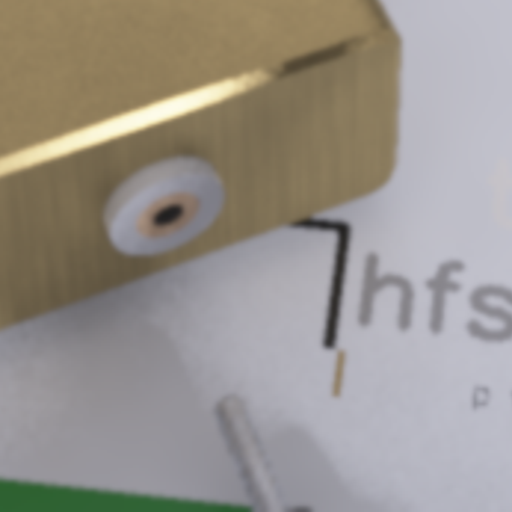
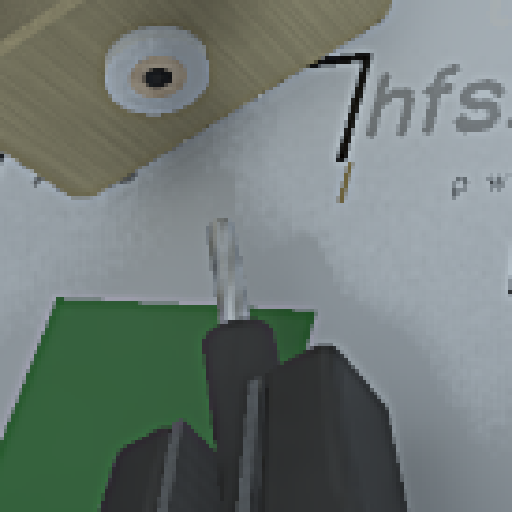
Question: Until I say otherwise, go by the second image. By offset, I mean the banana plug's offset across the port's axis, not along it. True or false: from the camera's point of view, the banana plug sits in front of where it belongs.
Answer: False

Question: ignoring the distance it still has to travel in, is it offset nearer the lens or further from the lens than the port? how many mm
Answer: further from the lens, 9.8 mm

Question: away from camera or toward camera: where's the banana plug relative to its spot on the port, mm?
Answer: away from camera, 9.8 mm

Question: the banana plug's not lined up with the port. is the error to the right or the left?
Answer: to the right

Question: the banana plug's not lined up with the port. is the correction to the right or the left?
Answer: to the left
